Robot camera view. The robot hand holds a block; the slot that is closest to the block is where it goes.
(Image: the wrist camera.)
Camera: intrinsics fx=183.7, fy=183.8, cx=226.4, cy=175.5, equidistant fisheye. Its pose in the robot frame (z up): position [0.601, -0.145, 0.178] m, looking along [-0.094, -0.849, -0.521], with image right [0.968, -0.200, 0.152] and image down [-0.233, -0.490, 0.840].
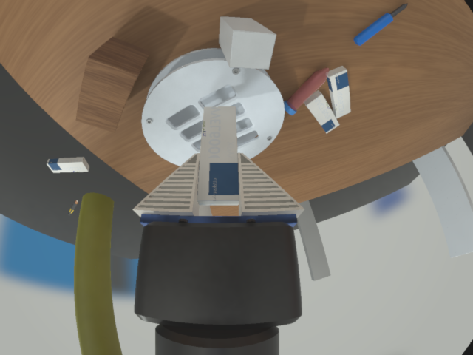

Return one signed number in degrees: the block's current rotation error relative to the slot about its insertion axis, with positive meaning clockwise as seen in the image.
26
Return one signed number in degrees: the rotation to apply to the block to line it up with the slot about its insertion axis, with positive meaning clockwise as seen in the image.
-26
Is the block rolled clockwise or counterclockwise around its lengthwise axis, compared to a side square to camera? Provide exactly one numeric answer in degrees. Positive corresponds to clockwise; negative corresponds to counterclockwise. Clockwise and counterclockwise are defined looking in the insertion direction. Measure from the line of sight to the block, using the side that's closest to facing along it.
-3
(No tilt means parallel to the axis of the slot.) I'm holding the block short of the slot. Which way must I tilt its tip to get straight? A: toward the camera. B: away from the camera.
B
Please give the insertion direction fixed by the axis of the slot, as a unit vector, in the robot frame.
[0.00, 0.00, -1.00]
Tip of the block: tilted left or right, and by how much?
Right by 9°
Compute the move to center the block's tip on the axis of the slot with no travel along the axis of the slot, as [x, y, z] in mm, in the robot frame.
[0.7, 0.9, 0.0]
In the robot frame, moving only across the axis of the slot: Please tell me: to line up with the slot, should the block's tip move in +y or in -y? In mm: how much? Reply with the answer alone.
+y, 1 mm
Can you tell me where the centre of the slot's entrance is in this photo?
[218, 99]
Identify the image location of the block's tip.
[219, 110]
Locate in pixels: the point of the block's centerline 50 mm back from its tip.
[218, 164]
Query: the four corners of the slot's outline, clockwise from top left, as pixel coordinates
[198, 101], [230, 85], [237, 97], [207, 112]
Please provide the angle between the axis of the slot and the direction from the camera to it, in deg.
35°
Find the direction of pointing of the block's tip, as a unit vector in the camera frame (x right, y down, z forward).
[-0.01, -0.91, 0.41]
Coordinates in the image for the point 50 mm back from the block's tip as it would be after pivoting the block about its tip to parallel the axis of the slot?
[229, 158]
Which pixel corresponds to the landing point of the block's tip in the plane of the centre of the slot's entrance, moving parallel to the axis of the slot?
[217, 100]
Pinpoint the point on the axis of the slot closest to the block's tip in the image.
[220, 109]
